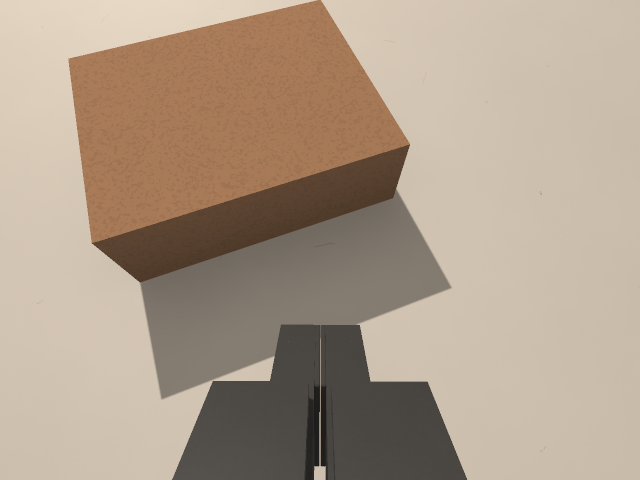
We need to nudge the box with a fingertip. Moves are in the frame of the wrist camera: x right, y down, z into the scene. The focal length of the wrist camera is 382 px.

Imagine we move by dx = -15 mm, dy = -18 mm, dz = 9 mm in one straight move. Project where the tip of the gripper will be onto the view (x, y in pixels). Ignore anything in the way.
[273, 296]

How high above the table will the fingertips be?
33 mm

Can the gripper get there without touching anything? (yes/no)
yes

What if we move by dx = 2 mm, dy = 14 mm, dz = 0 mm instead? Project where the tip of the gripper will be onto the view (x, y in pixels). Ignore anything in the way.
[327, 406]

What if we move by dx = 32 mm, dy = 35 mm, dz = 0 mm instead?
[426, 478]

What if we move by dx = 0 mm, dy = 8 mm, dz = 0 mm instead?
[320, 385]
